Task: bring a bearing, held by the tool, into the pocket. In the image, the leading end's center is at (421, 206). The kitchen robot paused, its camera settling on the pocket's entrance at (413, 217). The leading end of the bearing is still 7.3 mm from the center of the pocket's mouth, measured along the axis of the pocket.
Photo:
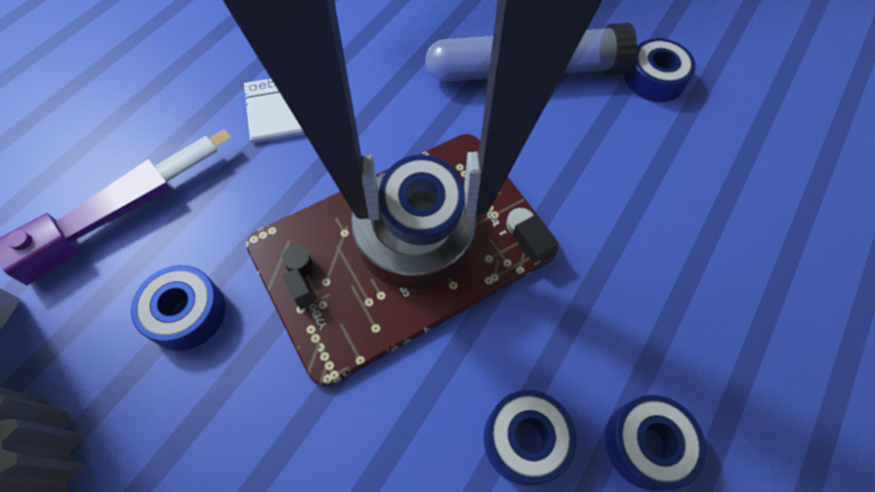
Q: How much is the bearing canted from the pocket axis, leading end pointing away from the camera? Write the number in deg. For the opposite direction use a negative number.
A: +12

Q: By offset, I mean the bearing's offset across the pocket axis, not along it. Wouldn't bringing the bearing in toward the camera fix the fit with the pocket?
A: No

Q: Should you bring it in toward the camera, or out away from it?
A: Out away from it
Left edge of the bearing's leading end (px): (380, 206)
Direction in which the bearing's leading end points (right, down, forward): [-0.05, 0.25, 0.97]
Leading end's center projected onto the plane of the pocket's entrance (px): (421, 221)
